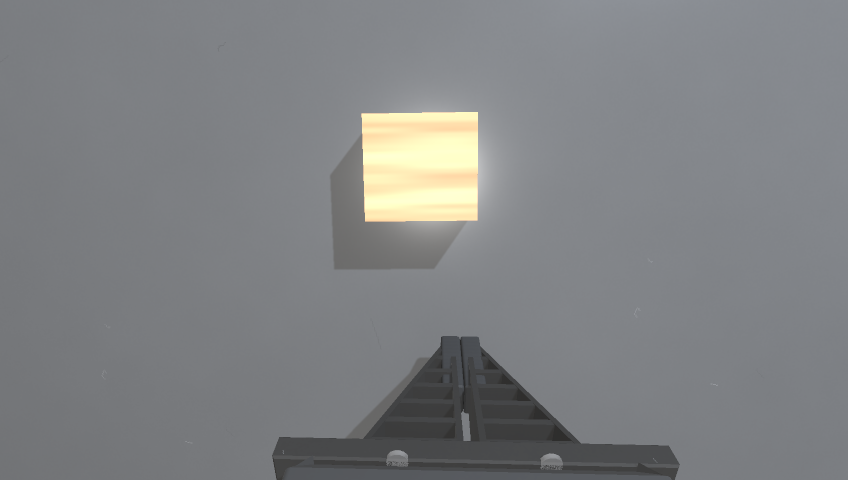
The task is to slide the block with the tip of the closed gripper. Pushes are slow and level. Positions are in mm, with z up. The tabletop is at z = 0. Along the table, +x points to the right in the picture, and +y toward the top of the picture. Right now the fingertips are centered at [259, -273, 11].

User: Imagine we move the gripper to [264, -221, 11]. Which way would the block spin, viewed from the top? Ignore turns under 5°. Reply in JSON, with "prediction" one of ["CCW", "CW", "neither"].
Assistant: {"prediction": "CCW"}

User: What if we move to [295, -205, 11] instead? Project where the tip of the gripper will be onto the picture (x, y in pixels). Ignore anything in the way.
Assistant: [573, 148]

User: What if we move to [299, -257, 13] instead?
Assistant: [581, 304]
